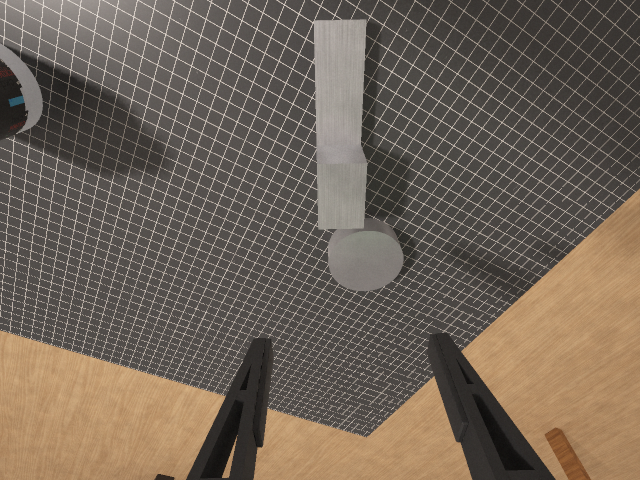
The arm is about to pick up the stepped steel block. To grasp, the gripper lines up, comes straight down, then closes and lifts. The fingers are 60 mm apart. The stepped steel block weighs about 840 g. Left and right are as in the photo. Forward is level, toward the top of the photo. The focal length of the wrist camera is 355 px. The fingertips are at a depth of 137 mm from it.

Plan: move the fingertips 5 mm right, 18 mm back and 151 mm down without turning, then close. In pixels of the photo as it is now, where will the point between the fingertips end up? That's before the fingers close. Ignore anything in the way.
[338, 207]

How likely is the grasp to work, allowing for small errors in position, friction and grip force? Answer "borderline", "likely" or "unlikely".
borderline
